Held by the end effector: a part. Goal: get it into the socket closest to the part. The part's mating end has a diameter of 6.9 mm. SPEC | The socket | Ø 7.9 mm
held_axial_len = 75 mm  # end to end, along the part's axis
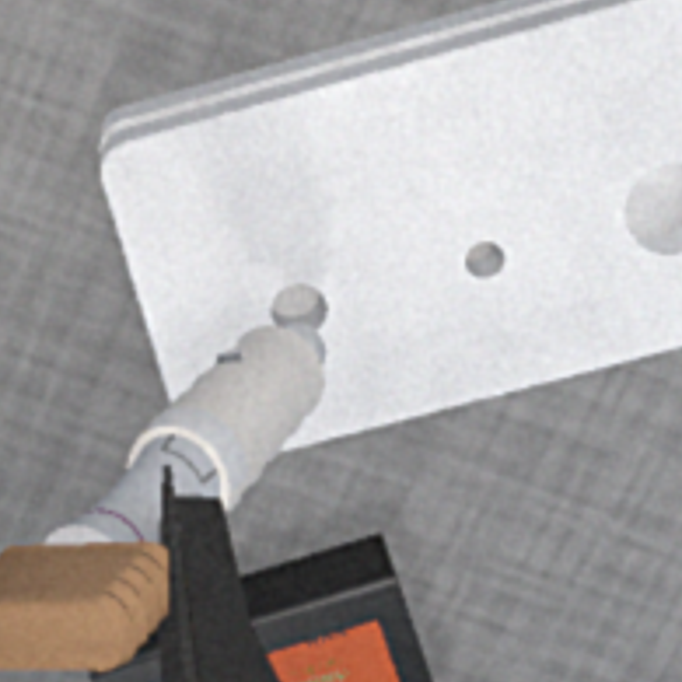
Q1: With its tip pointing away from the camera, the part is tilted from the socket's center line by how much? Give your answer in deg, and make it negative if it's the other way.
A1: 14

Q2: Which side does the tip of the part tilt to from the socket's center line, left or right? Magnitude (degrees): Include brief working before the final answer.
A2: Tip at (301,347)
50 mm back along its center line: (146,511)
If it were straight, that would be at (376,580)
The difference has a component of 198.8 px left
At about 10.02 px/mm, that's 198.8 / 10.02 = 19.8 mm
Its rear end leans asin(19.8 / 50) = 23° that way, so its tip points right
So: right, 23°

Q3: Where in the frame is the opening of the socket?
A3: (299,310)

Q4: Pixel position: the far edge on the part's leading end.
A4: (307,373)

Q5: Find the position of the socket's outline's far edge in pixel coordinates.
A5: (307,335)

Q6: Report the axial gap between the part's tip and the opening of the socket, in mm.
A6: 11.2 mm

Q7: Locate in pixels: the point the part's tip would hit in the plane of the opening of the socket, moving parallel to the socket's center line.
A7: (289,310)
